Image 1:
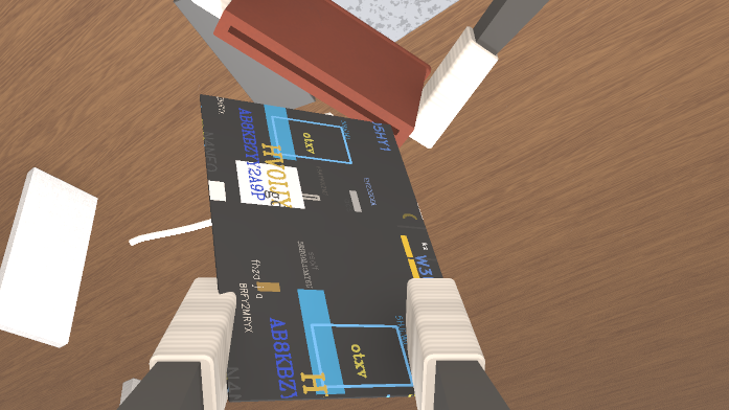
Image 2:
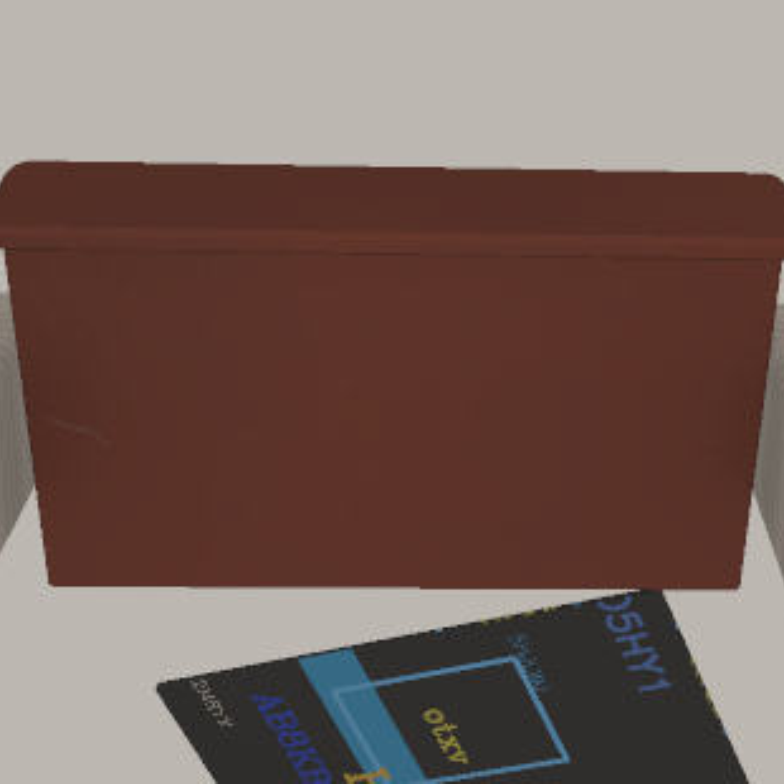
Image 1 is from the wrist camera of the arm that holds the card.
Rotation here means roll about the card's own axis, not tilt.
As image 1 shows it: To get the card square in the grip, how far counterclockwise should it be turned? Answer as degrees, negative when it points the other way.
20
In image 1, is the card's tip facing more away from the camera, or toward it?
Away
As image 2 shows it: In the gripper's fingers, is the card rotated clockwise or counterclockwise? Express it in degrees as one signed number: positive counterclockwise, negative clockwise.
20
